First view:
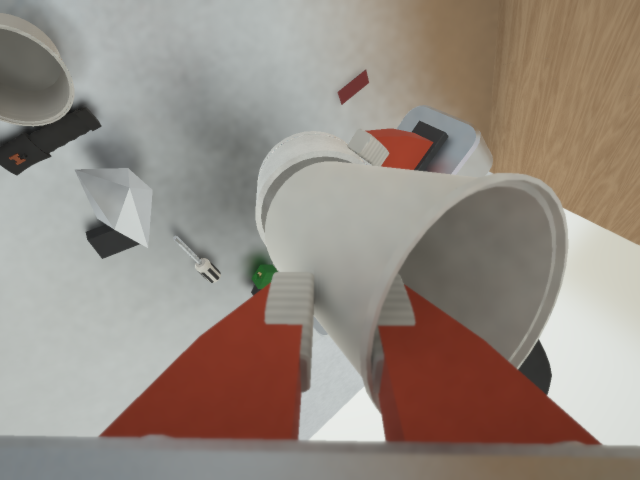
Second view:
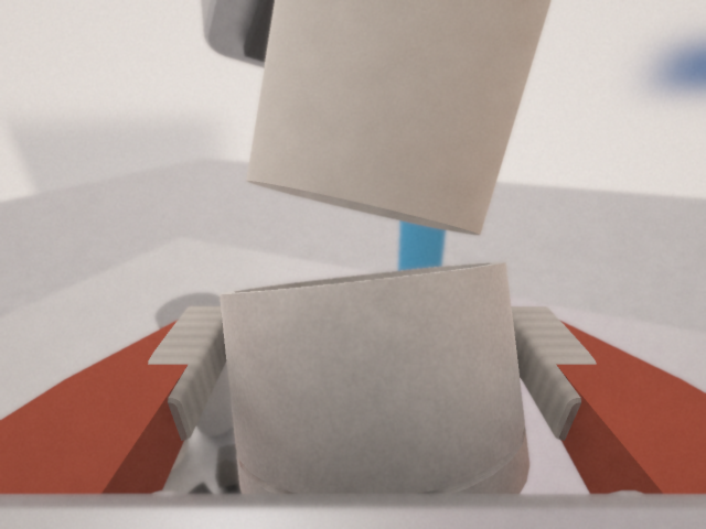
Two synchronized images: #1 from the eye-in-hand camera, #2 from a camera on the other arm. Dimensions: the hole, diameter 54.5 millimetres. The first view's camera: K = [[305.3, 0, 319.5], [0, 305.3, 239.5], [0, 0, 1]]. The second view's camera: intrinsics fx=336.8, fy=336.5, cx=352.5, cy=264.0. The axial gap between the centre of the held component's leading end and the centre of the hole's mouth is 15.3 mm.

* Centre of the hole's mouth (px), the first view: (322, 216)
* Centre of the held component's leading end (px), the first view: (327, 227)
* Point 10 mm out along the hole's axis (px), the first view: (325, 226)
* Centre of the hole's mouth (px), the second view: (361, 276)
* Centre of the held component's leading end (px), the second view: (363, 209)
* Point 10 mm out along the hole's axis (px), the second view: (356, 232)
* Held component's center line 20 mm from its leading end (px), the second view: (383, 120)
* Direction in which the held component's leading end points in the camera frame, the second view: [-0.22, 0.97, 0.13]
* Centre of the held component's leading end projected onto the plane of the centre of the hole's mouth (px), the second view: (370, 275)
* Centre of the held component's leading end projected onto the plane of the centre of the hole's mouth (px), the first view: (321, 210)

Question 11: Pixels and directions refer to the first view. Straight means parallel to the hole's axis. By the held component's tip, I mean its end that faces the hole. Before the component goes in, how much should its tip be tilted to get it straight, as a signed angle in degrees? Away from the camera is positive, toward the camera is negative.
-6°

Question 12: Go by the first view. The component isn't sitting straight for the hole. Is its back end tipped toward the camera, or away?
Toward

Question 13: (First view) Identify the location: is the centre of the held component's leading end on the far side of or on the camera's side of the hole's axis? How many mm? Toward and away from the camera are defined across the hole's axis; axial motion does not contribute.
2.7 mm to the camera's side
